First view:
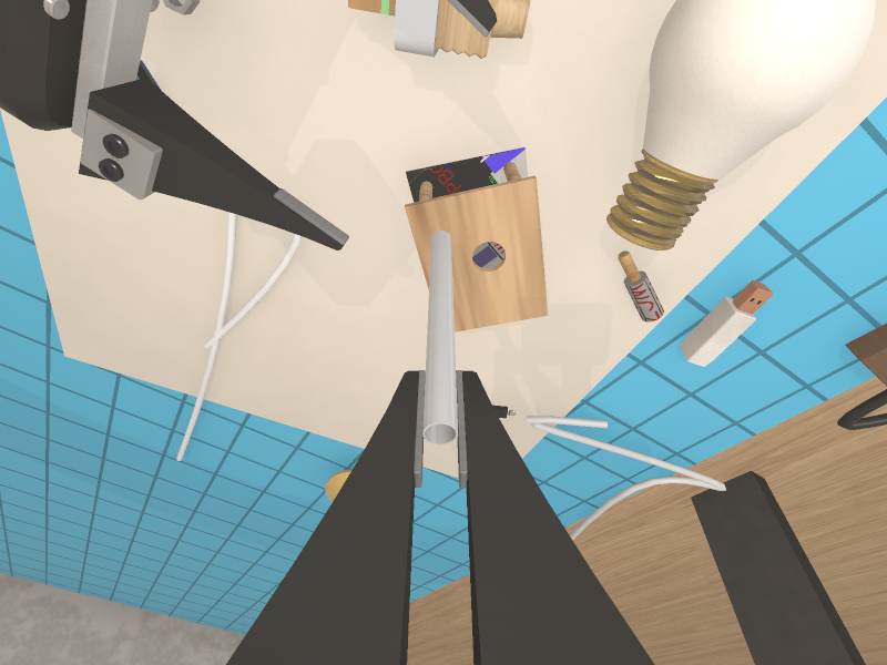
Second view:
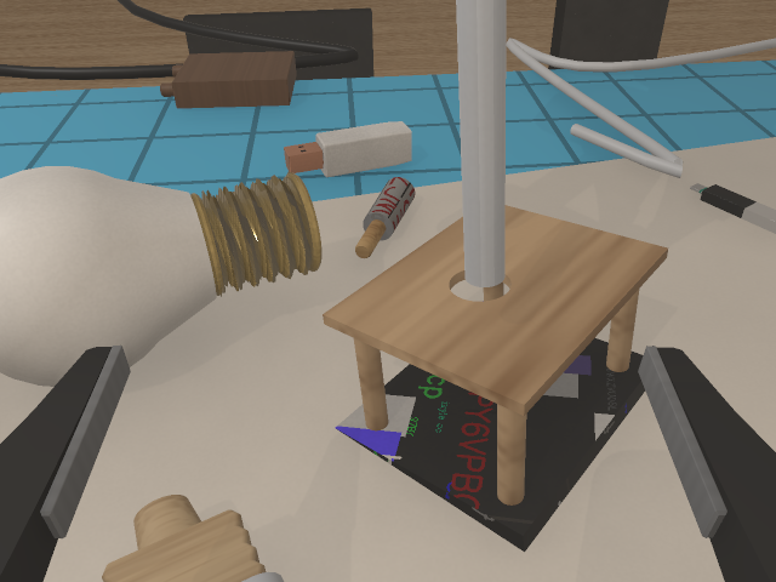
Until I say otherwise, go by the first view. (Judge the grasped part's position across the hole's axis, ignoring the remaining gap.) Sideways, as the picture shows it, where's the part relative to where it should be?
Too far left
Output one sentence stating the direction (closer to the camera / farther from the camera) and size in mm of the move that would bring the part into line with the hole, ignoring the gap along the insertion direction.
Move it 17 mm farther from the camera.
